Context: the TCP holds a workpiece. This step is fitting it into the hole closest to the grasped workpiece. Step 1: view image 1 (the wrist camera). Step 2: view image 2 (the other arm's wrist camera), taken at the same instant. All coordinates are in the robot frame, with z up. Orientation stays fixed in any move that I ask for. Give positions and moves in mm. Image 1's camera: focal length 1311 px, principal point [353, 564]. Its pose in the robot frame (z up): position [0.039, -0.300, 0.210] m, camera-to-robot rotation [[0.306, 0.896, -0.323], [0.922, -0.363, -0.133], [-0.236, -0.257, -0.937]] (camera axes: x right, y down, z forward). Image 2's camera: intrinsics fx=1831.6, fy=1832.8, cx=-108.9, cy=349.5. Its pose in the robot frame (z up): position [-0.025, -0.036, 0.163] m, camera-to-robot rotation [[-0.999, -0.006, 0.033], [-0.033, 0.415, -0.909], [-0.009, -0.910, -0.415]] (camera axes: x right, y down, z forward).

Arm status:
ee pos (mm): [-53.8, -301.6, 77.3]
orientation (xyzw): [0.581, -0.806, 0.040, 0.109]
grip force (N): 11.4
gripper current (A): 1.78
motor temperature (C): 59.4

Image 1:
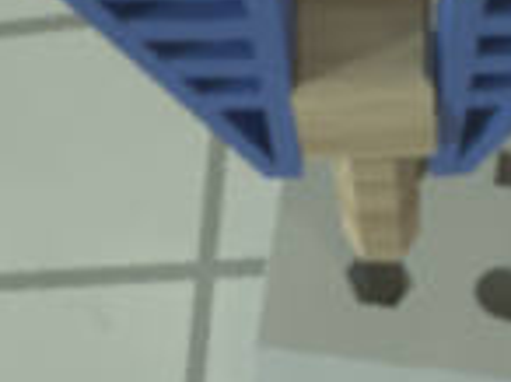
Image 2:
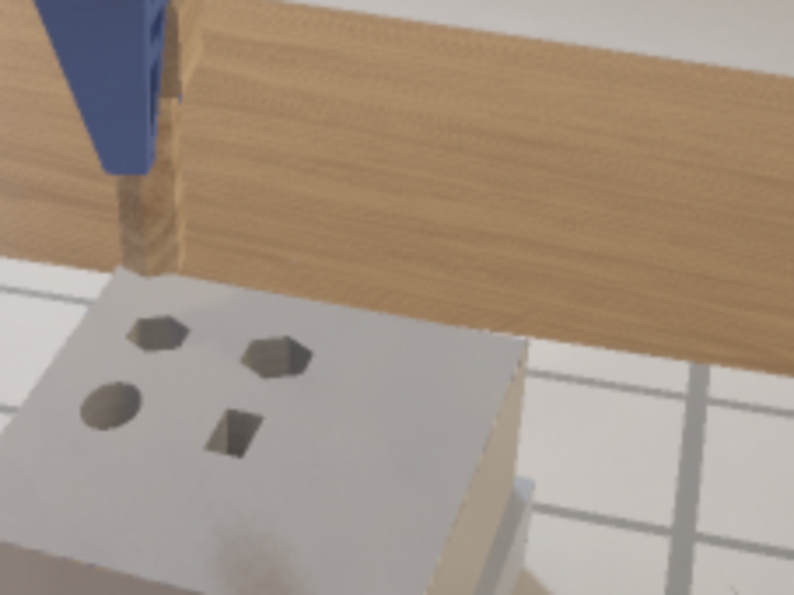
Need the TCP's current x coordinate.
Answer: -53.8 mm
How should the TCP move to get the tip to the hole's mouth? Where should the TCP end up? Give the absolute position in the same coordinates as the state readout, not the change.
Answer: [-55.4, -304.5, 63.6]
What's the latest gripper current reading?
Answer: 1.78 A
